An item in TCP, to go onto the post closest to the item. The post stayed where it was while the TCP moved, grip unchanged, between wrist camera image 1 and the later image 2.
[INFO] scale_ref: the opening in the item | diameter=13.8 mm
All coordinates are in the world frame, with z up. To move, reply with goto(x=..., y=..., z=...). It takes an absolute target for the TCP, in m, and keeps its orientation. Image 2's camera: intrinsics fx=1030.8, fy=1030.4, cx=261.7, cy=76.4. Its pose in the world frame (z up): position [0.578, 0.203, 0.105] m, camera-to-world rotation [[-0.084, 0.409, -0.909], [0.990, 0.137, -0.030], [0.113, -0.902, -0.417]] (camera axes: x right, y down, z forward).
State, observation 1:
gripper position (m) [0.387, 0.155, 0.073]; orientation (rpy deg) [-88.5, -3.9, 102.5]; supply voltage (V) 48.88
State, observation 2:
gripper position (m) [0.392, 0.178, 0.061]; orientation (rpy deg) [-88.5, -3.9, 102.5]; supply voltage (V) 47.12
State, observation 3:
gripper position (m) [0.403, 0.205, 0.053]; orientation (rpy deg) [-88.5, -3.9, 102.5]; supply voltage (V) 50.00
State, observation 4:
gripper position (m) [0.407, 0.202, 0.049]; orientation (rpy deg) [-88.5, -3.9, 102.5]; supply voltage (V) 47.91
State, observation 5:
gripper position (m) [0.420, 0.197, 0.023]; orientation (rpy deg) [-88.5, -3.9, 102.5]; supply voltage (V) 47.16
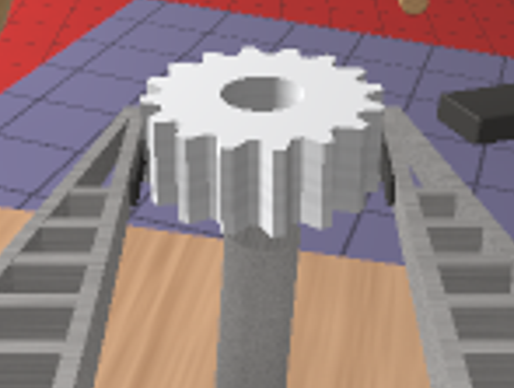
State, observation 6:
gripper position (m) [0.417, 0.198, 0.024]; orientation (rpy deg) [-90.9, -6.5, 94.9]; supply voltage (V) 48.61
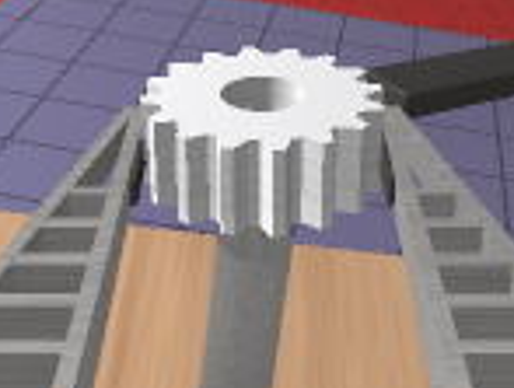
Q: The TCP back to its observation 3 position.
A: goto(x=0.403, y=0.205, z=0.053)
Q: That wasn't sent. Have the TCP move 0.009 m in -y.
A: goto(x=0.417, y=0.189, z=0.024)
